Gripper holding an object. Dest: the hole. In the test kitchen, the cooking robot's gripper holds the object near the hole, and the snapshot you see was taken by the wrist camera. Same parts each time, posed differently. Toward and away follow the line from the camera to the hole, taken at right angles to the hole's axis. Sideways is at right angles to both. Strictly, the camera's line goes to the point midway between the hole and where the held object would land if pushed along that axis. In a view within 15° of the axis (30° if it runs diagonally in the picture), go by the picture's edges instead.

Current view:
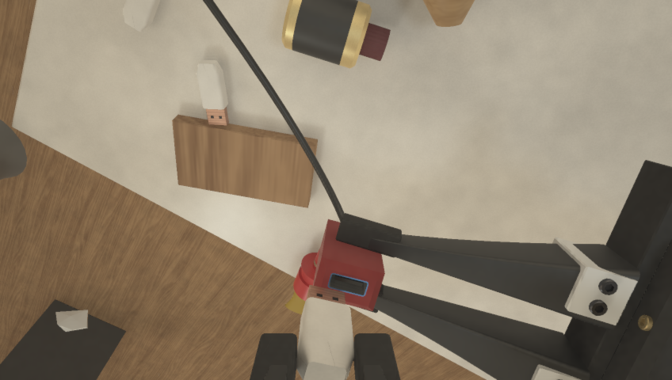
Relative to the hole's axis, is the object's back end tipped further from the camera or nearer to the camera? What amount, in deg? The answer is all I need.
Further, 0.5°

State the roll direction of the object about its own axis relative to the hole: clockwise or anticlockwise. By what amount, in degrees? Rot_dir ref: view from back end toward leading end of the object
0.0°

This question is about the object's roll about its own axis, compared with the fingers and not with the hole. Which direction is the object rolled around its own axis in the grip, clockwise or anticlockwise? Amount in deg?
Clockwise, 14.0°

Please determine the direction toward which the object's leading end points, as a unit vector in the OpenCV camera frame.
[-0.02, -0.26, 0.96]

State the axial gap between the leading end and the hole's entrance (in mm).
3.6 mm

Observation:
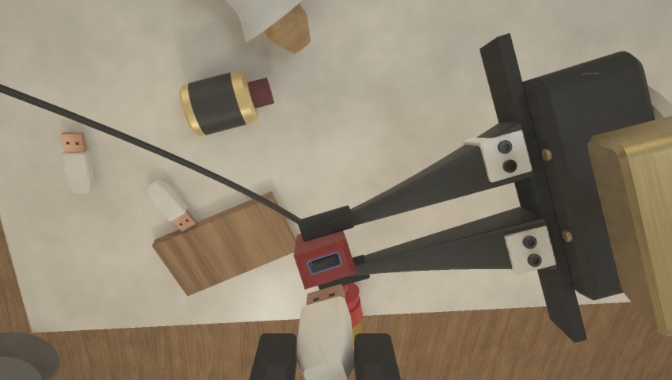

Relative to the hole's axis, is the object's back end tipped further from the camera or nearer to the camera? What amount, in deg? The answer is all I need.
Further, 9.2°

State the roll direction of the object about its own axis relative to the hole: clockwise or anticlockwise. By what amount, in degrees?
0.0°

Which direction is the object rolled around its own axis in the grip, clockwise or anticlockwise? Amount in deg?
Anticlockwise, 17.7°

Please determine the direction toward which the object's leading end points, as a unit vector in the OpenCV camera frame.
[-0.02, -0.26, 0.96]

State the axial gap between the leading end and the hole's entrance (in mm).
29.4 mm

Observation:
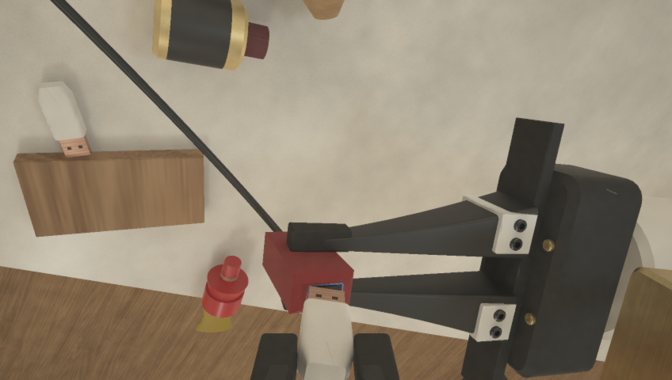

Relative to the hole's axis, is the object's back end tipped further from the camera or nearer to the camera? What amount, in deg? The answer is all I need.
Nearer, 12.3°

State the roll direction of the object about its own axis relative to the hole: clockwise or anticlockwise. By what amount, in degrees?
Clockwise, 2.8°

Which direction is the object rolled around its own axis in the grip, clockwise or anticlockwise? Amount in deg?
Clockwise, 9.3°

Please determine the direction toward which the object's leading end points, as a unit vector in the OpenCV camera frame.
[-0.02, -0.26, 0.96]

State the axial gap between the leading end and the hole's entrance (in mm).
3.7 mm

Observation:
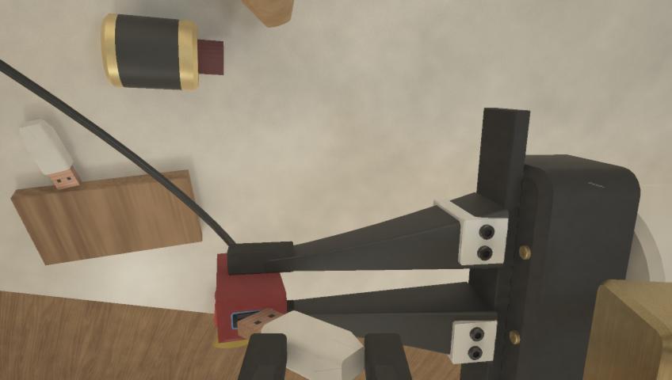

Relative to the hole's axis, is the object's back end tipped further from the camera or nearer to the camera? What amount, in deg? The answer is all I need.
Nearer, 2.3°

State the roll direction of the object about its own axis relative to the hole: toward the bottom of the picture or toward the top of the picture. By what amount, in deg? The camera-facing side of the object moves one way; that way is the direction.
0.0°

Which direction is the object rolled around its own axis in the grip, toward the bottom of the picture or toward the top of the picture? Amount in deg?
Down, 4.1°

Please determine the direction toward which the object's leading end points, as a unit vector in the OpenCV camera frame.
[-0.76, -0.08, 0.65]

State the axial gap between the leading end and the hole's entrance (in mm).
4.5 mm

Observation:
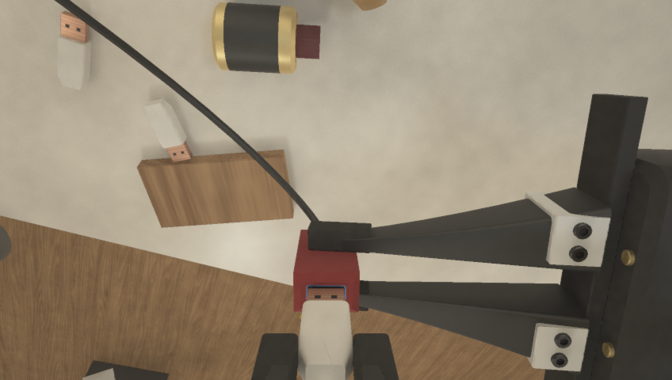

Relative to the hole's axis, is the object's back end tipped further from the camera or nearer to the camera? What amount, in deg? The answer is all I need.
0.0°

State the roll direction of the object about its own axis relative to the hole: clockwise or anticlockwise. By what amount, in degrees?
0.0°

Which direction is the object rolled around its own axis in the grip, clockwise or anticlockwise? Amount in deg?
0.0°

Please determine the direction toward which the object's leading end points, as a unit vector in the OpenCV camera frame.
[-0.02, -0.26, 0.96]

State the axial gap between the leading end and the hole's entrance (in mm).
0.8 mm

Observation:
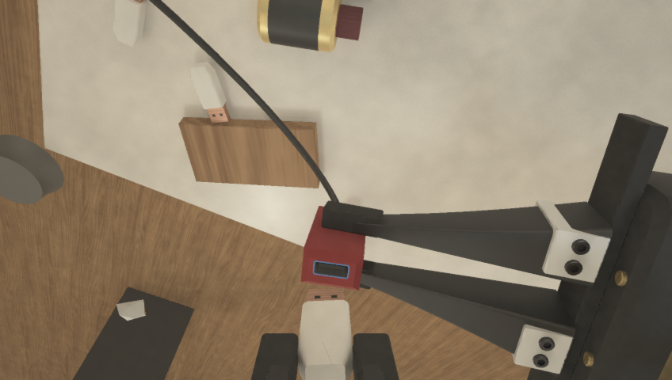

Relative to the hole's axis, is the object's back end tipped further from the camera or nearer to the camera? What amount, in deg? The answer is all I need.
Nearer, 6.0°

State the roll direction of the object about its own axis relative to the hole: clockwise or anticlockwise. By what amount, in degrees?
Anticlockwise, 8.1°

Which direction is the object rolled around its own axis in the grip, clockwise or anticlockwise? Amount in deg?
Anticlockwise, 2.6°

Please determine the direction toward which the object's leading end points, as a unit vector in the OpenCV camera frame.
[-0.02, -0.26, 0.96]

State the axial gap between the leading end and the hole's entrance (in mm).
15.7 mm

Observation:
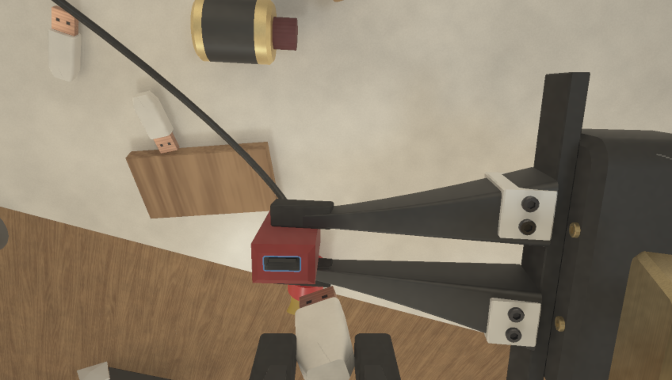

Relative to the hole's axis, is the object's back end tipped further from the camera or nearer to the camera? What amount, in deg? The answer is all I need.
Nearer, 1.5°

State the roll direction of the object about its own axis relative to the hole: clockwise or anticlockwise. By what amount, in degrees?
Anticlockwise, 18.5°

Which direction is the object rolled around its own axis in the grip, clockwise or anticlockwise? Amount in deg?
Anticlockwise, 18.5°

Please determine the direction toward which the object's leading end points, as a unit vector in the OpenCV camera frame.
[-0.10, -0.24, 0.97]

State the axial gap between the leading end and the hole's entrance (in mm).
7.7 mm
